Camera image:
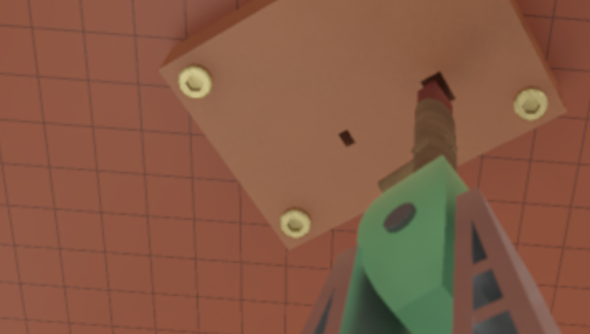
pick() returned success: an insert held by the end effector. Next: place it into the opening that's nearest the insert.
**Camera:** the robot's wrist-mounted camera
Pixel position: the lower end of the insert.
(435, 97)
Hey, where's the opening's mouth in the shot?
(438, 90)
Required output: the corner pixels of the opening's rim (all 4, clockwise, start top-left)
(419, 81), (440, 71), (456, 99), (436, 109)
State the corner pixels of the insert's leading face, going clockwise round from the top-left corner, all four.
(417, 90), (434, 79), (452, 104), (435, 115)
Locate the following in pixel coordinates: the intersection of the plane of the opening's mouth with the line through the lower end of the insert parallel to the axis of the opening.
(434, 84)
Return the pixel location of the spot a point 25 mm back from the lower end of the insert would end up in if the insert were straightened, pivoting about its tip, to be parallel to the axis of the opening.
(435, 152)
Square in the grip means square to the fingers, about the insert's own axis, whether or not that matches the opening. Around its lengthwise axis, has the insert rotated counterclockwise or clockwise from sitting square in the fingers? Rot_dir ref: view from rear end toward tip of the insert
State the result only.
Counterclockwise
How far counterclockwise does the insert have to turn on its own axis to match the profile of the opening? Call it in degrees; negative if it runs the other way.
-6
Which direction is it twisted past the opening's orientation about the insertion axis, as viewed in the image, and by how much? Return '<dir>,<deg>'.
counterclockwise,6
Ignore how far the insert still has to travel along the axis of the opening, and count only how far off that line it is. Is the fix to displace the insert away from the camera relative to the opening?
Yes
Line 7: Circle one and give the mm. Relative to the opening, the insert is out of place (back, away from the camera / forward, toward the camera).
Forward, toward the camera, 1.3 mm
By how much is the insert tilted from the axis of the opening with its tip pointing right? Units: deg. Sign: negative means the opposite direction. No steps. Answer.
0
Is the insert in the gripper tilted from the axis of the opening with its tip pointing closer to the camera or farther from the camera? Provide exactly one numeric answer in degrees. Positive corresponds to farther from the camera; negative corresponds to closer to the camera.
0
